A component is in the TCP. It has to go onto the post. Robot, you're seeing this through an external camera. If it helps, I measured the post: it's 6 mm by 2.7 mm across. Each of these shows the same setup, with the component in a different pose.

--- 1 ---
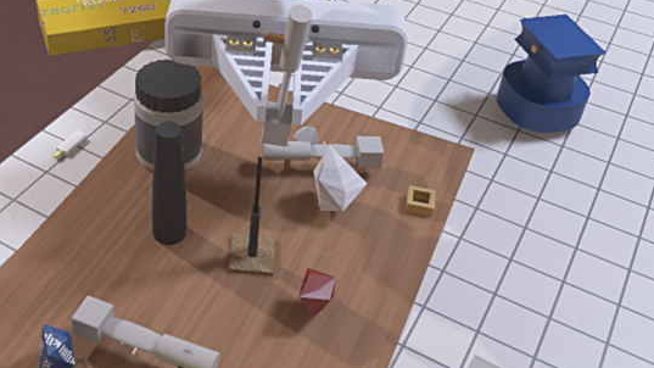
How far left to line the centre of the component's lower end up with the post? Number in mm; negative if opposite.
6.9
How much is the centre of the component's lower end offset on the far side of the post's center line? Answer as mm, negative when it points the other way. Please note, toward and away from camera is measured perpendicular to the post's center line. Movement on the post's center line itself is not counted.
7.3
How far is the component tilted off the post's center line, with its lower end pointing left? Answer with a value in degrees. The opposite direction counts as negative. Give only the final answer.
5.2
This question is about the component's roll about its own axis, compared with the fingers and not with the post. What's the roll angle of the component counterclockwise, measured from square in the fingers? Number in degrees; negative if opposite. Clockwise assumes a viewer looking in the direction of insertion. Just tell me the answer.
0.0
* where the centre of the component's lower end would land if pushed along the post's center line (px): (273, 152)

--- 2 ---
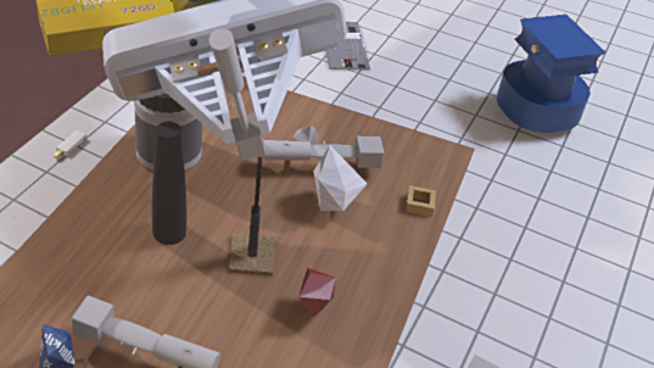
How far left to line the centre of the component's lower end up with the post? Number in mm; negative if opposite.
-5.5
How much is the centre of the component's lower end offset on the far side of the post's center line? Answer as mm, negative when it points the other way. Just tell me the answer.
0.9
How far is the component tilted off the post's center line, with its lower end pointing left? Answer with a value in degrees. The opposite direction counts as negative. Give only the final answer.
-13.2
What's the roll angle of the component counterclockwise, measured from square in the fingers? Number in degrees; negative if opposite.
0.0
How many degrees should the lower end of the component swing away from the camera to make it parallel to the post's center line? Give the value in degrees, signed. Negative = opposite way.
-8.3
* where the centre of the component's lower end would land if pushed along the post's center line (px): (250, 158)

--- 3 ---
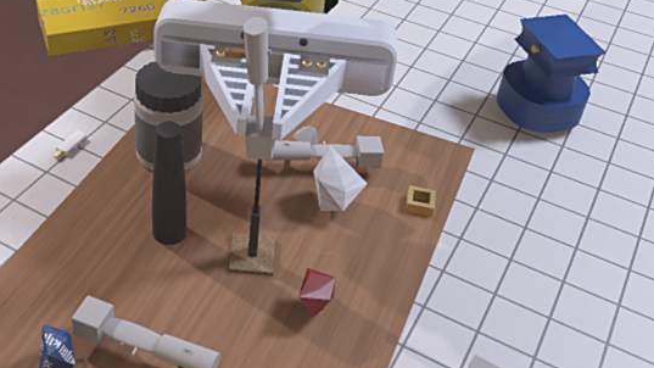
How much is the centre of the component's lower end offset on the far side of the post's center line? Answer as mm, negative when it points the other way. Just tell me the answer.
-1.3
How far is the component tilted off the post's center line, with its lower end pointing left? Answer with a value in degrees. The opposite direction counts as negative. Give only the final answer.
-5.4
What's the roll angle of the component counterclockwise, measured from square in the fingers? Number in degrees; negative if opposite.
0.0
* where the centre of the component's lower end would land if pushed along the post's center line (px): (259, 161)

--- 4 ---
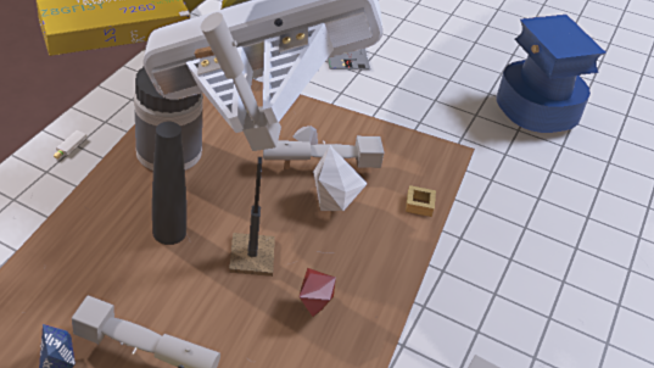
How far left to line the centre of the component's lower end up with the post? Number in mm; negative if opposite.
2.8
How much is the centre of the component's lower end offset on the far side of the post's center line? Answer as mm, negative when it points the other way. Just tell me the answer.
0.6
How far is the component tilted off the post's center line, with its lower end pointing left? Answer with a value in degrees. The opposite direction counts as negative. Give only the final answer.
-23.7
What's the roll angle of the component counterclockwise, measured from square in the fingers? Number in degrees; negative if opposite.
-7.4
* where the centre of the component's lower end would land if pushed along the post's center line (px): (265, 159)

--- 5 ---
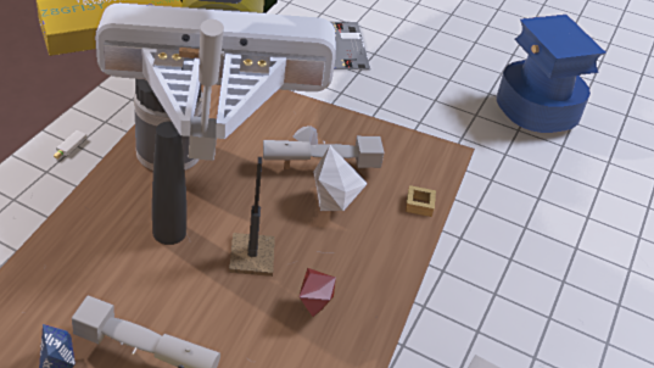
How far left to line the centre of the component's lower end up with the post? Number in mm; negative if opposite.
-32.2
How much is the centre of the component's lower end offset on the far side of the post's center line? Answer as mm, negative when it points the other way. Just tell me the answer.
2.3
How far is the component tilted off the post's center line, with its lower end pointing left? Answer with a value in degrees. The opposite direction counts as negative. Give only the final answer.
2.4
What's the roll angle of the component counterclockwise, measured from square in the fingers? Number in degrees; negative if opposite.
0.5
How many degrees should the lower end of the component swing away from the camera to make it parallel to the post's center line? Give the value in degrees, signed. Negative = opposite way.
1.3
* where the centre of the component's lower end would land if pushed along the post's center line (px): (202, 154)

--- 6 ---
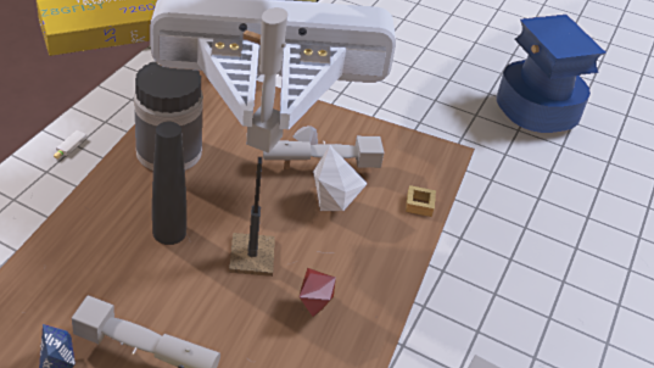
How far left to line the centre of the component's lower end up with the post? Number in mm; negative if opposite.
1.6
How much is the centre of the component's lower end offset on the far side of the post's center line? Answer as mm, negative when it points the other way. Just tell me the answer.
0.0
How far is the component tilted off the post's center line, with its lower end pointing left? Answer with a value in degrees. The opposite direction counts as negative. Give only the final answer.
0.0
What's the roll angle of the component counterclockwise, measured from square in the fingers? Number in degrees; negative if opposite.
-24.7
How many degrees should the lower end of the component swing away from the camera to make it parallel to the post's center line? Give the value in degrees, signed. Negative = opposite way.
0.0
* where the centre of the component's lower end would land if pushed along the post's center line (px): (262, 160)

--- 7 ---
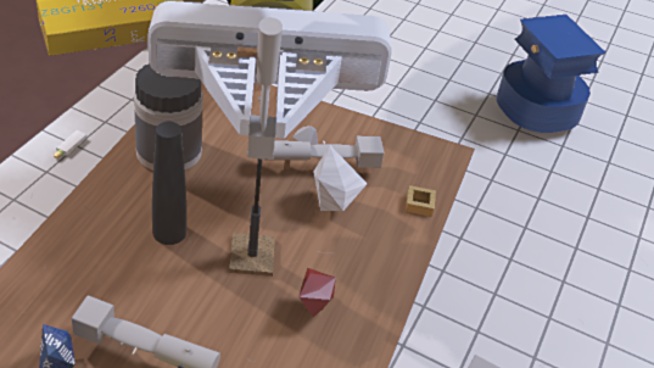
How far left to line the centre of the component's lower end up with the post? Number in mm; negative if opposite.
0.0
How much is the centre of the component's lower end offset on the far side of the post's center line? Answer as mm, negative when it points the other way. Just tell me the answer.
0.0
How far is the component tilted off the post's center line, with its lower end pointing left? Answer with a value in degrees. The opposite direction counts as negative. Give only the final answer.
0.0
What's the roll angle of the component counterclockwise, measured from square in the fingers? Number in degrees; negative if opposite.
0.0
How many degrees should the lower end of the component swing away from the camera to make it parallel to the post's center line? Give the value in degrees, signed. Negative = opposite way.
0.0
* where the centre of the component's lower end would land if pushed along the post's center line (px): (260, 159)

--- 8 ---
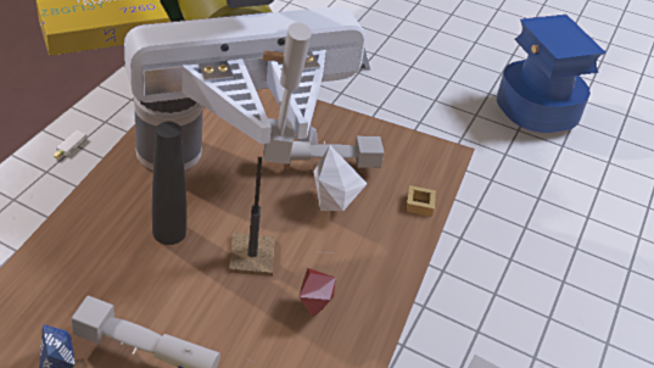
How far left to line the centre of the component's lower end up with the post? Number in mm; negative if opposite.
8.5
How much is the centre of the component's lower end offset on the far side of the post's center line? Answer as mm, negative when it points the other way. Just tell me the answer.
-0.2
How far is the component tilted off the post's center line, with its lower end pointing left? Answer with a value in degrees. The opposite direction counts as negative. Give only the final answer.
4.3
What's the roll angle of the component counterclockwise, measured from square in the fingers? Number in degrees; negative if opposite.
-17.4
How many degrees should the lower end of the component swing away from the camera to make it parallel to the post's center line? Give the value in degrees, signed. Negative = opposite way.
0.0
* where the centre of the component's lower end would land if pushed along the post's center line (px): (275, 161)
